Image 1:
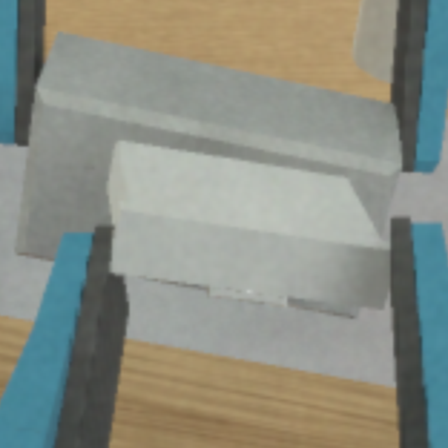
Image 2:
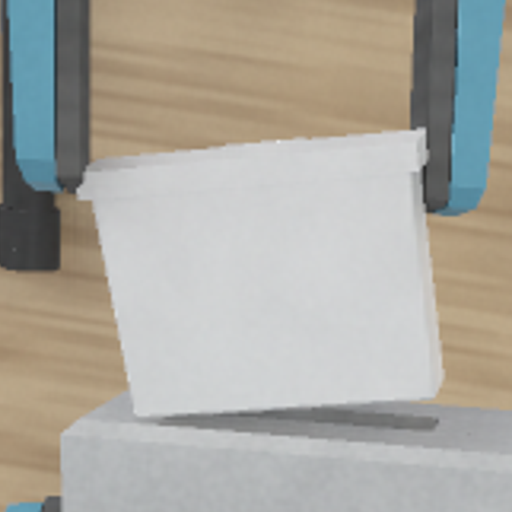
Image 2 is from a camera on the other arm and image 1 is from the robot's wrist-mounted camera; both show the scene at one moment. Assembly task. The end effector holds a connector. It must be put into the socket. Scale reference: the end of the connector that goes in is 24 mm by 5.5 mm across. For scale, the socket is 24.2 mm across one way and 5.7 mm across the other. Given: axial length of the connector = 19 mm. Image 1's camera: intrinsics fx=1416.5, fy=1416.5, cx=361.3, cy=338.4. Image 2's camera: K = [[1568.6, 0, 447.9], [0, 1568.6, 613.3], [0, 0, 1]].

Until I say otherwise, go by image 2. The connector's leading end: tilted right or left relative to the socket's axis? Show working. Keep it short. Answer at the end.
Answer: Leading end at (290, 399)
10 mm back along its center line: (270, 273)
If it were straight, that would be at (294, 270)
The difference has a component of 23.2 px left
At about 13.19 px/mm, that's 23.2 / 13.19 = 1.8 mm
Its rear end leans asin(1.8 / 10) = 10° that way, so its leading end points right
Final answer: Right

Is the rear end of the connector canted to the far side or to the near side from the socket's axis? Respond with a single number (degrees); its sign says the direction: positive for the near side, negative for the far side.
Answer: 6

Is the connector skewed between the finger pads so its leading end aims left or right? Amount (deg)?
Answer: 11° right

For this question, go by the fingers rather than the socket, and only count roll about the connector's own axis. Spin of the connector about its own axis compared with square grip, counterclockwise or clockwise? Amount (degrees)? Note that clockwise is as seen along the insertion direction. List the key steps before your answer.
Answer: Across its leading end, its midline runs from (144, 409) to (440, 389)
Square in the fingers, that would run from (137, 422) to (440, 377)
So it's rolled about 16° clockwise
Final answer: 16° clockwise

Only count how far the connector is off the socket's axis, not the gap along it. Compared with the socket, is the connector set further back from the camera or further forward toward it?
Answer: Further forward

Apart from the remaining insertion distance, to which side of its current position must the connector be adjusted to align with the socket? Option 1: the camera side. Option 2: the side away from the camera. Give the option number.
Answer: 2
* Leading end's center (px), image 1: (229, 183)
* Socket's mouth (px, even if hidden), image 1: (230, 220)
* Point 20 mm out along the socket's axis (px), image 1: (219, 325)
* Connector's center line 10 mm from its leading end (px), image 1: (243, 222)
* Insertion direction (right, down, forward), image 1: [-0.03, -0.55, 0.83]
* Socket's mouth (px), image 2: (291, 412)
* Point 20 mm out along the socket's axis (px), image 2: (298, 160)
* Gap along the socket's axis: 2.2 mm
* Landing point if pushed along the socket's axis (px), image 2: (289, 426)
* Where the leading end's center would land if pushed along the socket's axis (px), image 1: (230, 174)
